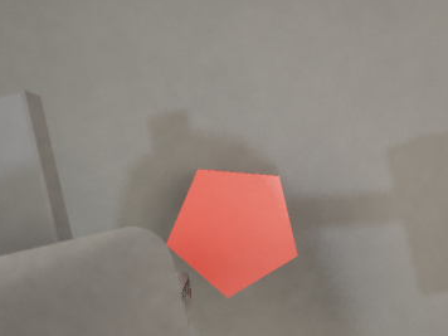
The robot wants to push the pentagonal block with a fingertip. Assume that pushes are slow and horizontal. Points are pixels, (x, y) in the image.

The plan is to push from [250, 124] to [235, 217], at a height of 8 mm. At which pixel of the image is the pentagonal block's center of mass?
[235, 221]

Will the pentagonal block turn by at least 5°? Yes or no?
No
